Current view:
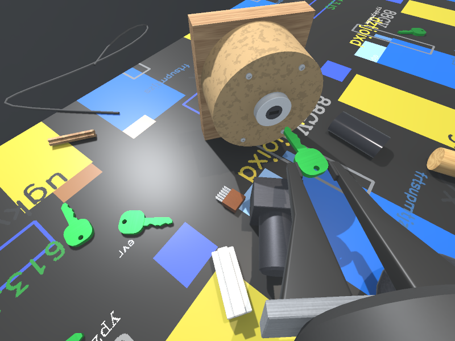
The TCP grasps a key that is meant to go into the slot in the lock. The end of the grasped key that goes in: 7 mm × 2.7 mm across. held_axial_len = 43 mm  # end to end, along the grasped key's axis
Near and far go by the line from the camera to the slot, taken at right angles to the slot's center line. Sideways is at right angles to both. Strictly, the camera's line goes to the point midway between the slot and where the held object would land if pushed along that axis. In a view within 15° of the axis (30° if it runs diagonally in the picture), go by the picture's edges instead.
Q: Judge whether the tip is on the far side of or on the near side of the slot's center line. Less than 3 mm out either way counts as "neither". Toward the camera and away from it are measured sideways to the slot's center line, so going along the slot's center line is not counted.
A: Far side
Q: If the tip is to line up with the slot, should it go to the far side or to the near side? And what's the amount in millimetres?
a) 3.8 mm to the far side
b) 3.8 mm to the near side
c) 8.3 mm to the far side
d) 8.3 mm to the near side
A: d
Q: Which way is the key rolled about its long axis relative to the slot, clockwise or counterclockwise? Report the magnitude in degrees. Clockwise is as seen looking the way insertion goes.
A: Hard to tell from this view: somewhere between 32 degrees clockwise and 6 degrees counterclockwise. I'd look again from closer, or from another side.
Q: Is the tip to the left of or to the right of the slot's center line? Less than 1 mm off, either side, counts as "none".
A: Right
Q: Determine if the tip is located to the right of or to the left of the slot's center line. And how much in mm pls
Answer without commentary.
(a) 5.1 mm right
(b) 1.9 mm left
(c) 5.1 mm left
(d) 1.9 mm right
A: d
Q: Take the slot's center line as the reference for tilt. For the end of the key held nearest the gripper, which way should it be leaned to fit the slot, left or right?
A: left
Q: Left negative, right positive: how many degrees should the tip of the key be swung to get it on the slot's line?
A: 5°
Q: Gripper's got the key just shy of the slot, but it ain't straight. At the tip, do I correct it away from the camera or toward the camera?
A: Away
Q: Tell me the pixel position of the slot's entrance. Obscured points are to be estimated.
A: [274, 112]
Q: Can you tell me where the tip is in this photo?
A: [285, 128]
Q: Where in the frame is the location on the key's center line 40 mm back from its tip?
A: [316, 170]
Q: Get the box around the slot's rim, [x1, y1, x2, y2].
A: [268, 110, 279, 115]
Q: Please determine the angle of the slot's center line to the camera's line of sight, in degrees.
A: 49 degrees
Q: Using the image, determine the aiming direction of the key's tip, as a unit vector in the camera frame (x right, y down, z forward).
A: [-0.38, -0.79, 0.48]
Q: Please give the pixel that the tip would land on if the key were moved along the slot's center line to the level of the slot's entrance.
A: [279, 117]
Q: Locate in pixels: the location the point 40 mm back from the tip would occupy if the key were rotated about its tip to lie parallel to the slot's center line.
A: [310, 171]
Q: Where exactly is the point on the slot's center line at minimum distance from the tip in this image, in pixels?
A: [280, 123]
